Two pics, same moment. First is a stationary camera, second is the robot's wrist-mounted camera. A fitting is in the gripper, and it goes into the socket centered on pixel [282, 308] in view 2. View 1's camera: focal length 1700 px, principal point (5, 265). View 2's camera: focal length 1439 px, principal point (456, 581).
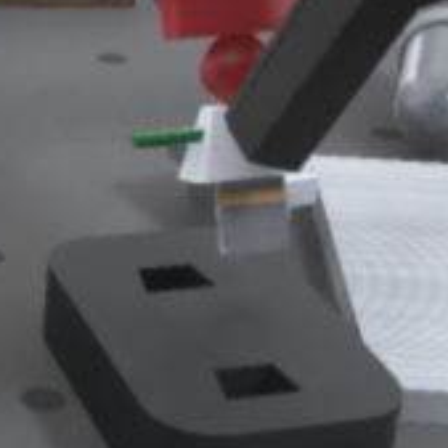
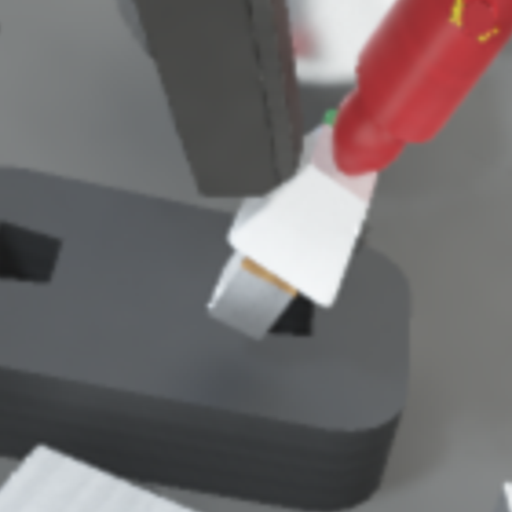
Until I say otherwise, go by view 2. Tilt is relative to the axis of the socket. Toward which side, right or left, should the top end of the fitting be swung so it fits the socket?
left
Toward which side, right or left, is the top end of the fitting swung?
right
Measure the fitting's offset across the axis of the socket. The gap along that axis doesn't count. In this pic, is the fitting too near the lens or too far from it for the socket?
Too near
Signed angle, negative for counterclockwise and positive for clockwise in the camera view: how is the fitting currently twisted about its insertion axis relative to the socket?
7°
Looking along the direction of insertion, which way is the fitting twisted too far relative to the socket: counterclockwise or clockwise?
clockwise
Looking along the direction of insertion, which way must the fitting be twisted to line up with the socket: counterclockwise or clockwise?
counterclockwise
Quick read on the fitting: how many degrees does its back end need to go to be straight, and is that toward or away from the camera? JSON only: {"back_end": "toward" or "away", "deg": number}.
{"back_end": "toward", "deg": 3}
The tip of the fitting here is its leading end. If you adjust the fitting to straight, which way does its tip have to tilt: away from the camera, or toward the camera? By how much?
Away from the camera, 3 degrees
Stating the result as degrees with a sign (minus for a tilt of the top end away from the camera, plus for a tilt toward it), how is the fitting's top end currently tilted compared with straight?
-3°
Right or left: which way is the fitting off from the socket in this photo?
It's off to the left.
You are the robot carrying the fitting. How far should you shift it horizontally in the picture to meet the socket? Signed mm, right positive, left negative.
+5.3 mm
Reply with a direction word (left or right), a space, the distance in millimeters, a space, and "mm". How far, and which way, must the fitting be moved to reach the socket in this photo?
right 5.3 mm
